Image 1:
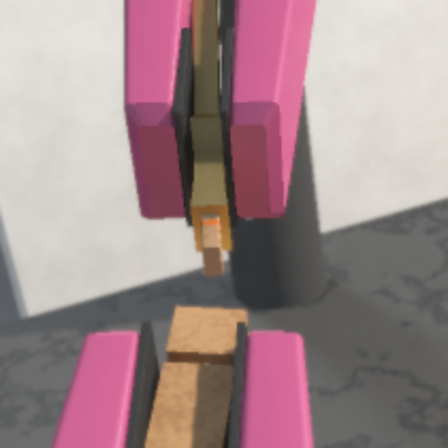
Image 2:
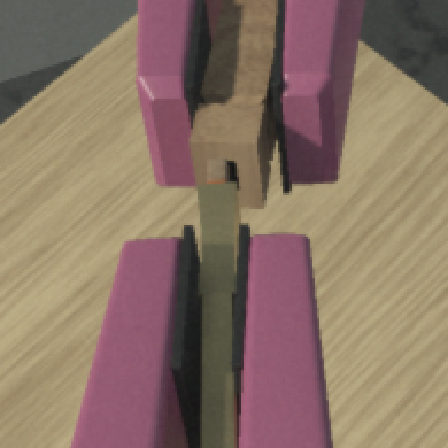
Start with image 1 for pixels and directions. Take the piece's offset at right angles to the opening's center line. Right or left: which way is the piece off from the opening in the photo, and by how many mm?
Left, 1.6 mm

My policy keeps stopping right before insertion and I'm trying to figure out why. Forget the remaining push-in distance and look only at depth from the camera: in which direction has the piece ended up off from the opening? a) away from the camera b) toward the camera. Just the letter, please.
b

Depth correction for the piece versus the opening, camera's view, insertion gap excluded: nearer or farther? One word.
farther

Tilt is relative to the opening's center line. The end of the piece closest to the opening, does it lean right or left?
It leans right.

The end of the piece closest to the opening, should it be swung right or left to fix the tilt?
It should be swung left.

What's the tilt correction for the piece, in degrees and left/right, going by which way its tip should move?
9° left
